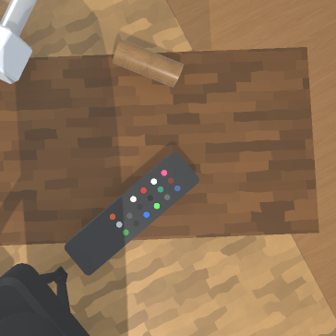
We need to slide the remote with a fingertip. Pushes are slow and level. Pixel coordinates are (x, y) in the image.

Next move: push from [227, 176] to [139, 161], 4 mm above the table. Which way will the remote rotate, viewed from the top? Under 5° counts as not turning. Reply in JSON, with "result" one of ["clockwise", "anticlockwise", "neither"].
{"result": "anticlockwise"}
